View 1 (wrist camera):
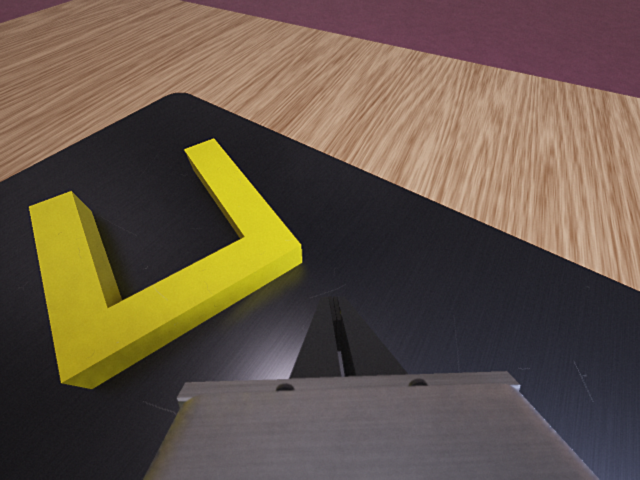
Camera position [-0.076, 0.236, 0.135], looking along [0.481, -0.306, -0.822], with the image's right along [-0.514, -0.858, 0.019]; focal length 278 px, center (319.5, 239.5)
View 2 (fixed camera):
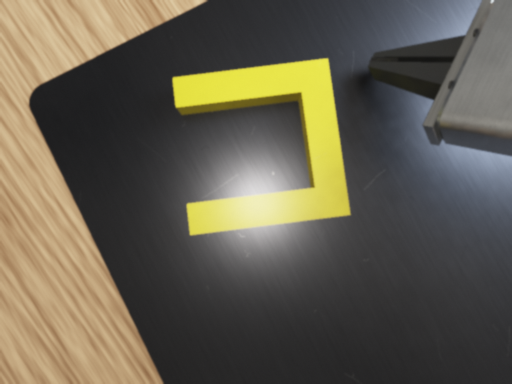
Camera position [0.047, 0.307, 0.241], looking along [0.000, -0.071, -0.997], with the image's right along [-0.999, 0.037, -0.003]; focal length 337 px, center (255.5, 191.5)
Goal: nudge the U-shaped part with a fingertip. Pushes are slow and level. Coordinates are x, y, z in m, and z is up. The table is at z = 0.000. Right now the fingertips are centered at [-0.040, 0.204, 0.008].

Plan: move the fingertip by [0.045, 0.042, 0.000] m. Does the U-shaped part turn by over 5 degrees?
No

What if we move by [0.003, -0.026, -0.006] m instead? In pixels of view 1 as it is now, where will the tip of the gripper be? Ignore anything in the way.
[371, 285]

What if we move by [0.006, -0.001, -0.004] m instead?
[326, 302]
